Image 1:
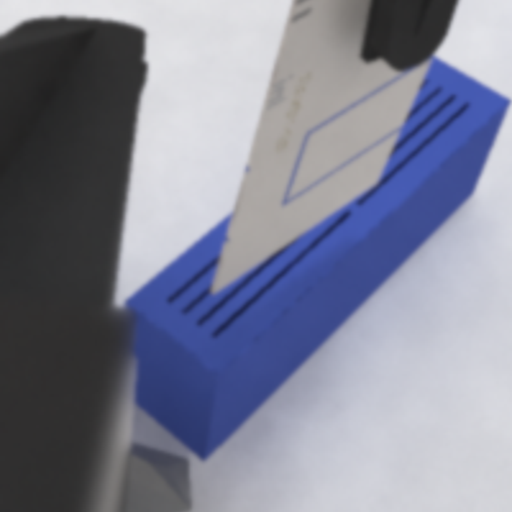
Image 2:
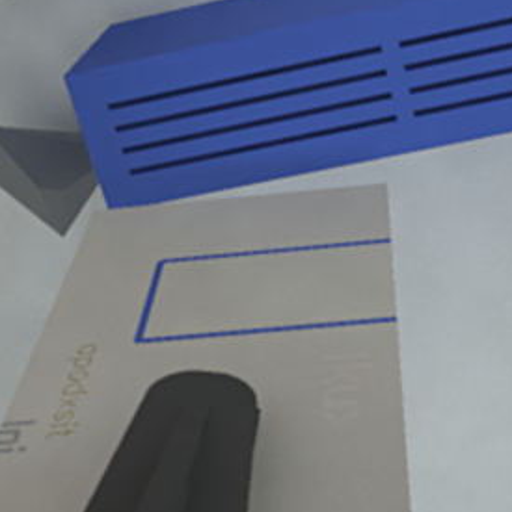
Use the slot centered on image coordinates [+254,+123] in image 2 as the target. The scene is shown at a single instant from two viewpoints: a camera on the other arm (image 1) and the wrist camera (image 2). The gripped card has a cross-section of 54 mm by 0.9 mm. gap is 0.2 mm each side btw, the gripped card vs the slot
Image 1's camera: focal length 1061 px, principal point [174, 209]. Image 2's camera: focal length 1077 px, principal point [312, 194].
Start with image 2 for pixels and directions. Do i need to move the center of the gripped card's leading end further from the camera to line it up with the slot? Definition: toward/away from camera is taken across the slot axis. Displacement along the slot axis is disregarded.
No
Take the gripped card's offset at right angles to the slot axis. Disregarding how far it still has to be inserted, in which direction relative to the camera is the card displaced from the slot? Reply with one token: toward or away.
away
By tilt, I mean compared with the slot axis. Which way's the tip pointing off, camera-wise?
Toward the camera.
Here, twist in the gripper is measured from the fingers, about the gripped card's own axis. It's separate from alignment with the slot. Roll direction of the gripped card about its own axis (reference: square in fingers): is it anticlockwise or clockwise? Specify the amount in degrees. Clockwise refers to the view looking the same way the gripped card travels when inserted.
Anticlockwise, 11.4°
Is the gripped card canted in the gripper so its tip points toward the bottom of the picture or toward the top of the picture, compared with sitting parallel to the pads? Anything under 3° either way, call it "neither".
Up
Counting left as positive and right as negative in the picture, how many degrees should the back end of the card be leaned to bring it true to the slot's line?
2.6°
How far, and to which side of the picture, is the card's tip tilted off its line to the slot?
2.6° to the left
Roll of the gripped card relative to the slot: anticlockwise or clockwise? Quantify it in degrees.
Clockwise, 6.5°
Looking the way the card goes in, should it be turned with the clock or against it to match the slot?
Against it
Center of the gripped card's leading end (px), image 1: [297, 235]
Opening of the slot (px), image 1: [270, 260]
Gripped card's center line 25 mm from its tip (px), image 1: [323, 166]
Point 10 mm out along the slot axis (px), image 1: [275, 234]
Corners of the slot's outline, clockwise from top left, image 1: [197, 320], [331, 202], [335, 205], [202, 324]
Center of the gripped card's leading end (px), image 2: [239, 198]
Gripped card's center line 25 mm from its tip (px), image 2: [225, 271]
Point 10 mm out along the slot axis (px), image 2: [249, 141]
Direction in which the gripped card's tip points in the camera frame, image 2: [0.03, -0.47, 0.88]
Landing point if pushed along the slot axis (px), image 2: [249, 161]
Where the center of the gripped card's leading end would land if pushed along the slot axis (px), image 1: [286, 283]
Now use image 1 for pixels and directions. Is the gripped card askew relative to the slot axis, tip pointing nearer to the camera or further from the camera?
Further
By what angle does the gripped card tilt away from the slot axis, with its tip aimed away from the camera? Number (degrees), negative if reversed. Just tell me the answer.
2.4
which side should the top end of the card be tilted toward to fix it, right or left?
left
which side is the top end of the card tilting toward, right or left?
right
